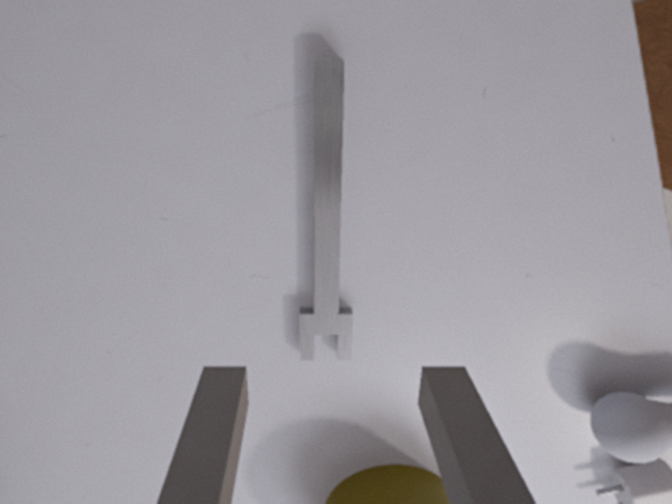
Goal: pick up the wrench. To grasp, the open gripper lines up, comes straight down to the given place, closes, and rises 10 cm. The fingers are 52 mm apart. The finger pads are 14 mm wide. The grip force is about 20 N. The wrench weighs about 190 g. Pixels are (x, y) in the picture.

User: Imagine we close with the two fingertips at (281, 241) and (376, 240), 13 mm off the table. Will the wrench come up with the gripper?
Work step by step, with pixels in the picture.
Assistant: Way in: clear.
Between the pads: nothing. They close 5 mm short of it.
Answer: No.
